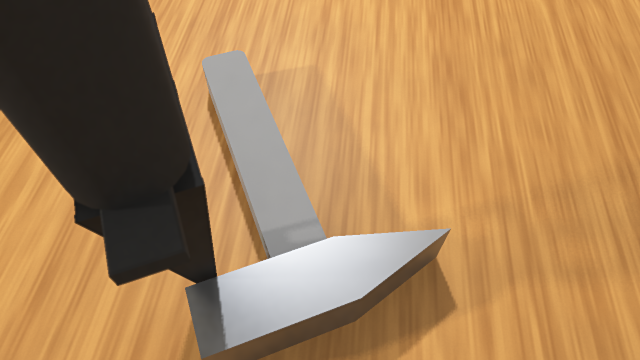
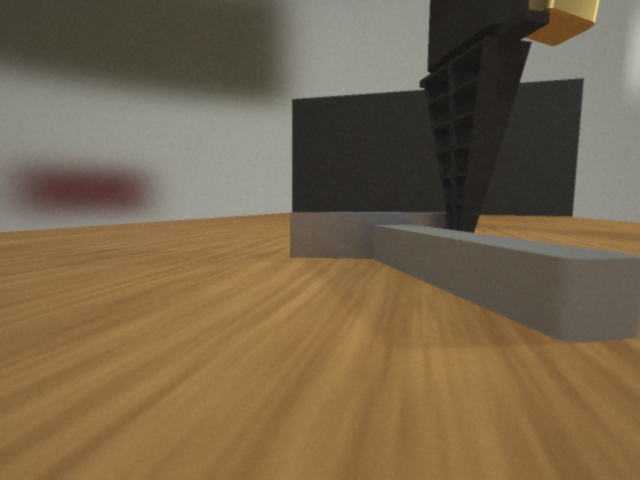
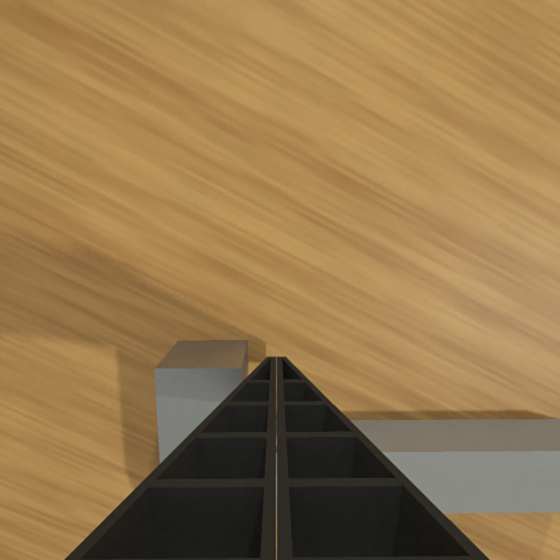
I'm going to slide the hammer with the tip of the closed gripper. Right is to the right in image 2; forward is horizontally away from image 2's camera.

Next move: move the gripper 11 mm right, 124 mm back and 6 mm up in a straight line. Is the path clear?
Yes
